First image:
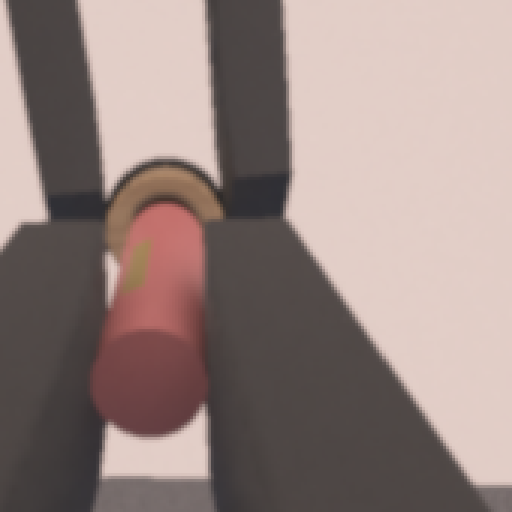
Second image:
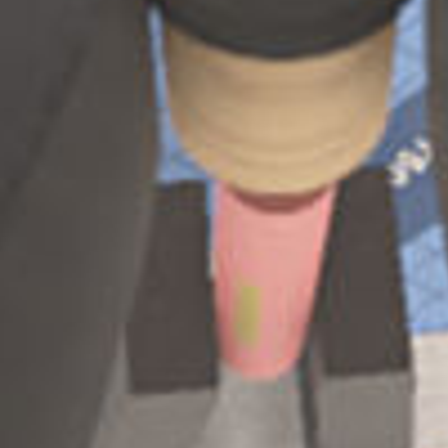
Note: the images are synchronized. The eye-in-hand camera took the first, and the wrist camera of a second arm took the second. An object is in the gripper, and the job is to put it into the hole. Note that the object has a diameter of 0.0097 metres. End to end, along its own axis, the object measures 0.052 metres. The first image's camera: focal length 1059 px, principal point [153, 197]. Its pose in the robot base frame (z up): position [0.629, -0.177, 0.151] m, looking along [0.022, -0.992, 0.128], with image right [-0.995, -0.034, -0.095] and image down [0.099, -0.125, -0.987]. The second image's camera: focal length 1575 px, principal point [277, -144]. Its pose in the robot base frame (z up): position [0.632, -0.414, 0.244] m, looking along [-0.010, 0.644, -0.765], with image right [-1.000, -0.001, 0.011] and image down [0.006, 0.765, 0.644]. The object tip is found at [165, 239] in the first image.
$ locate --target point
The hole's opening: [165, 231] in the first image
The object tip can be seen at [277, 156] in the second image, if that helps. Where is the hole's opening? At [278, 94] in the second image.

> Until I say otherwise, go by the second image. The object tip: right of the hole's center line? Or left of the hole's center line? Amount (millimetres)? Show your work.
Leading end at [277, 156], hole at [278, 94]
Gap along the axis ≈ 9.8 mm
Pushed straight in, it lands at [278, 94]
Its miss has a component of 0.2 px right
Scale that way ≈ 13.41 px/mm
Offset = 0.2 / 13.41 = 0.0 mm
Final answer: 0.0 mm
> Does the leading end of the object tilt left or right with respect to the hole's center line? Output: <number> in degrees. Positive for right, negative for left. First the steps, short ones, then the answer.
Leading end at [277, 156]
50 mm back along its center line: [259, 327]
If it were straight, that would be at [276, 383]
The difference has a component of 17.2 px left
At about 9.49 px/mm, that's 17.2 / 9.49 = 1.8 mm
Its tail end leans asin(1.8 / 50) = 2° that way, so its leading end points right
Final answer: +2
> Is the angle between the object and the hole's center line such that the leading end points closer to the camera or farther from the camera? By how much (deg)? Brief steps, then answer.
Leading end at [277, 156]
50 mm back along its center line: [259, 327]
If it were straight, that would be at [276, 383]
The difference has a component of 54.4 px farther from the camera
At about 9.3 px/mm, that's 54.4 / 9.3 = 5.8 mm
Its tail end leans asin(5.8 / 50) = 7° that way, so its leading end points closer to the camera
Final answer: Closer, 7°
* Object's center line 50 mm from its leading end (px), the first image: [150, 375]
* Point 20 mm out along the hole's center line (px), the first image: [165, 249]
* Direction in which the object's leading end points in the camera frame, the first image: [0.04, -0.19, 0.98]
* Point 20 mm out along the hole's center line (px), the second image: [277, 213]
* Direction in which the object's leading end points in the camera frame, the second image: [0.04, -0.53, -0.85]
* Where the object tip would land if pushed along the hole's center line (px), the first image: [165, 231]
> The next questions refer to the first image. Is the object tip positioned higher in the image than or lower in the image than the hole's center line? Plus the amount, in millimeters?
0.0 mm
